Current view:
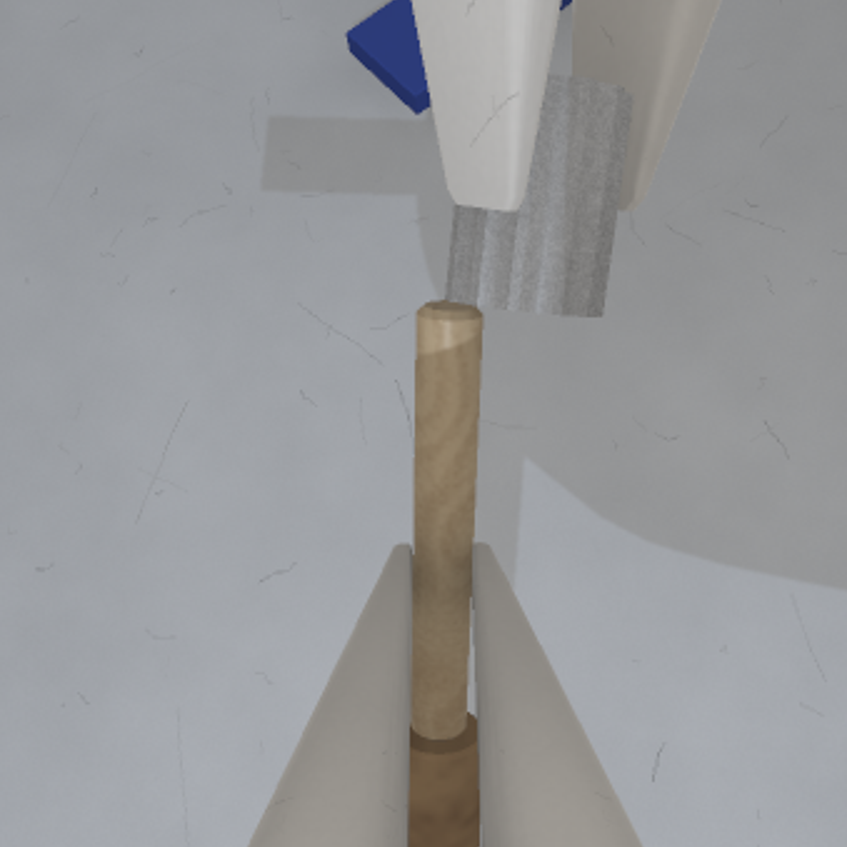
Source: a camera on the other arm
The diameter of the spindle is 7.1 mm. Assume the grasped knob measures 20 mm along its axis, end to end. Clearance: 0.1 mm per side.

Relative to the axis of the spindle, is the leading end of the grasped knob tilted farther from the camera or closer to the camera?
Closer
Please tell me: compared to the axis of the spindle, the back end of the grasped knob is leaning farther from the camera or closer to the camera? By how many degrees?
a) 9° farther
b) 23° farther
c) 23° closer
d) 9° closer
a
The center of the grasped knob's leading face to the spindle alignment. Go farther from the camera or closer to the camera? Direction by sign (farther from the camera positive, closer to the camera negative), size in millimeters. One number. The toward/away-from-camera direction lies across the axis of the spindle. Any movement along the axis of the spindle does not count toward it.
+7.0
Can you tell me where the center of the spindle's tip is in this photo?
[449, 305]
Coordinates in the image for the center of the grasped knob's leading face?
[523, 308]
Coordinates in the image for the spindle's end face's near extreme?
[448, 311]
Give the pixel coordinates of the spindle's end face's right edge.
[475, 306]
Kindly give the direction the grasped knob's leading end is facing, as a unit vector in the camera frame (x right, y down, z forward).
[-0.10, 0.95, 0.28]
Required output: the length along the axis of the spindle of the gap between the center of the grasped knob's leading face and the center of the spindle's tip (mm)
1.4 mm
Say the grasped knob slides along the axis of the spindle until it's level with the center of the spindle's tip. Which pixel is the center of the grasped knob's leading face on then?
[522, 323]
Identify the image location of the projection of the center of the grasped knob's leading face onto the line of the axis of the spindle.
[450, 291]
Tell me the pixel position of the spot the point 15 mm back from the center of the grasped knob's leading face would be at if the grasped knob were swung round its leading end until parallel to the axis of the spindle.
[532, 143]
